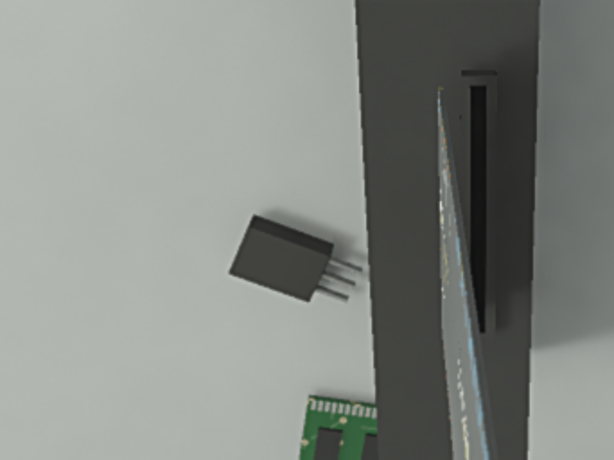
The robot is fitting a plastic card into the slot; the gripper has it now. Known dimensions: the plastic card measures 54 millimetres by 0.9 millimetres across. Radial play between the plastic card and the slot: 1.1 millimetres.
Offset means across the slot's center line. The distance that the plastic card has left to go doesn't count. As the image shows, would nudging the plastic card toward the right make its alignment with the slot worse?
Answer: No
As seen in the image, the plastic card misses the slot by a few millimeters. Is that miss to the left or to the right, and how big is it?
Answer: To the left, 7.0 mm
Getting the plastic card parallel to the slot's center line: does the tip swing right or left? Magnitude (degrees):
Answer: 5 degrees right
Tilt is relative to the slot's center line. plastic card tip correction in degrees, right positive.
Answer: 5
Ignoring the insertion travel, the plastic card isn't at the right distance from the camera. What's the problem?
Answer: It's too close to the camera.
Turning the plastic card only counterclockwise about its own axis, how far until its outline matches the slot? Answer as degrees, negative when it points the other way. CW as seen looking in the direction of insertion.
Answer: 0
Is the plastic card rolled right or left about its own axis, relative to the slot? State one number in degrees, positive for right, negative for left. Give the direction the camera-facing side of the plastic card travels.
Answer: 0
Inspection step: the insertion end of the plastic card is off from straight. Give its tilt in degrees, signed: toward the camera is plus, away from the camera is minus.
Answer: 2°
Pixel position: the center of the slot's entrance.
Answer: [478, 216]
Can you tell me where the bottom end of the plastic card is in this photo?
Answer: [442, 215]
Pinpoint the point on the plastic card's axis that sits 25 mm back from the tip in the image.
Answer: [452, 303]
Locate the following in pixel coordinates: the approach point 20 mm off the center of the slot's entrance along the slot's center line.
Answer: [479, 279]
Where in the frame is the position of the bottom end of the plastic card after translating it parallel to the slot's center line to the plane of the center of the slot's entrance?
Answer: [443, 202]
